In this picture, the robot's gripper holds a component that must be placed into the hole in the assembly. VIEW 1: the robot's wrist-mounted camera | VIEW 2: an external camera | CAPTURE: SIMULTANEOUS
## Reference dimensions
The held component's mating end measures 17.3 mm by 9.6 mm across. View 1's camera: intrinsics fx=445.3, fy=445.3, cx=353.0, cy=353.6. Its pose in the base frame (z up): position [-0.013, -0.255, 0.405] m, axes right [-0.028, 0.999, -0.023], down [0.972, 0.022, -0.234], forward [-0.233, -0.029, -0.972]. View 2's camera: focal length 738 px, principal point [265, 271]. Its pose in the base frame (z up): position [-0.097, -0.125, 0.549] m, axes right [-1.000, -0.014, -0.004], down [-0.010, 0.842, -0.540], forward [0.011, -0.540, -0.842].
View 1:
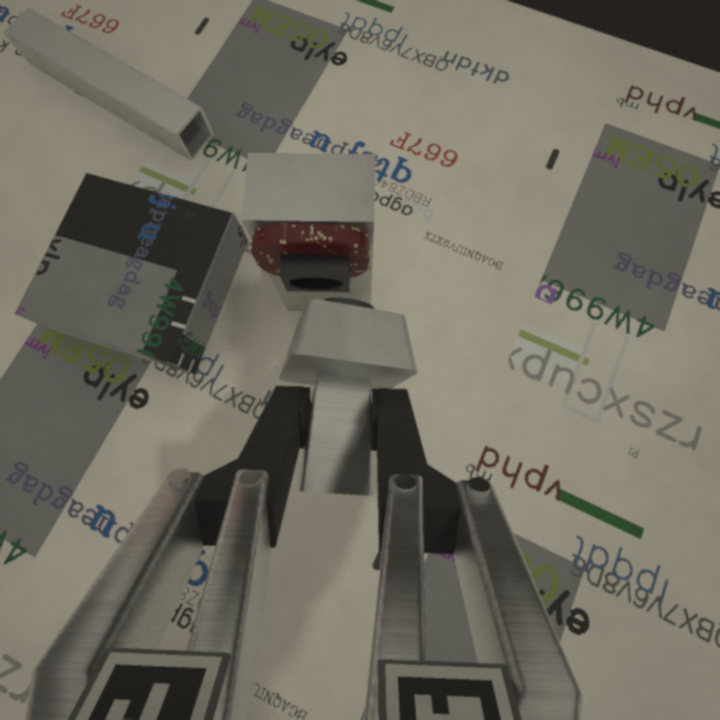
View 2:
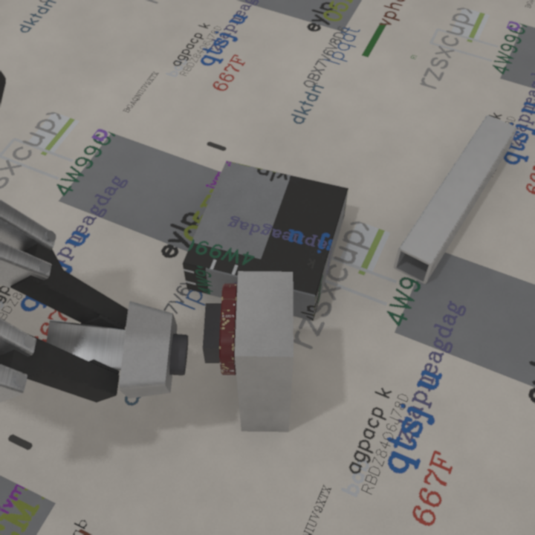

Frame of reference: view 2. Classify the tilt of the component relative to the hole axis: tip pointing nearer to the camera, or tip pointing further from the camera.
further
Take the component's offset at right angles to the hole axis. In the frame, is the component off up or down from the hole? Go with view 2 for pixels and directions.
down
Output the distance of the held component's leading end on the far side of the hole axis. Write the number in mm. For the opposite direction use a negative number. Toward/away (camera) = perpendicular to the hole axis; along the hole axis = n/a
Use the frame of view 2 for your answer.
-5.7
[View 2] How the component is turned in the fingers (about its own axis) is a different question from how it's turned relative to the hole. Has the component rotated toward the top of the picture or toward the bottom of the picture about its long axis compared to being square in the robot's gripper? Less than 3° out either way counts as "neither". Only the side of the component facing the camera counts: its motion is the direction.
down
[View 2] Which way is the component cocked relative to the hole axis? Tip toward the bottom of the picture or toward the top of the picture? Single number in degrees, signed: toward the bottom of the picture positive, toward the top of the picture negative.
4
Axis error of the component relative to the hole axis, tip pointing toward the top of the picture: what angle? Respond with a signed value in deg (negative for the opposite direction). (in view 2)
-4
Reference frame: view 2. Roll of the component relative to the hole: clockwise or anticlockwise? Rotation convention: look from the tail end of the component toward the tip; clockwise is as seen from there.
clockwise
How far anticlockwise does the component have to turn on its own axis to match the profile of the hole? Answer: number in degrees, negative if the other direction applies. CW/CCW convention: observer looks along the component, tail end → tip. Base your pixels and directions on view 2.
16
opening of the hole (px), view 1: [316, 284]
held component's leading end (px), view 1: [348, 304]
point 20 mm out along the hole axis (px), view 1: [313, 343]
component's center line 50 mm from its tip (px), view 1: [336, 465]
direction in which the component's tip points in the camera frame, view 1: [0.07, -0.95, 0.29]
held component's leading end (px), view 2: [186, 355]
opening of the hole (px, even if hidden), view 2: [205, 333]
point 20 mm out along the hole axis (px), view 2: [158, 332]
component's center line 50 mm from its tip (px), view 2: [66, 346]
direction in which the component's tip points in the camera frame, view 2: [1.00, 0.07, 0.02]
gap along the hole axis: 7.1 mm
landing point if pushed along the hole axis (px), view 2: [203, 355]
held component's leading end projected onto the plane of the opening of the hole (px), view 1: [349, 283]
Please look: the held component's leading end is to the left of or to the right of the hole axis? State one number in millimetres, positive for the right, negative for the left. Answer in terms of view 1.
10.8
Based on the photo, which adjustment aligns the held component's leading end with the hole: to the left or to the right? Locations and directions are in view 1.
left
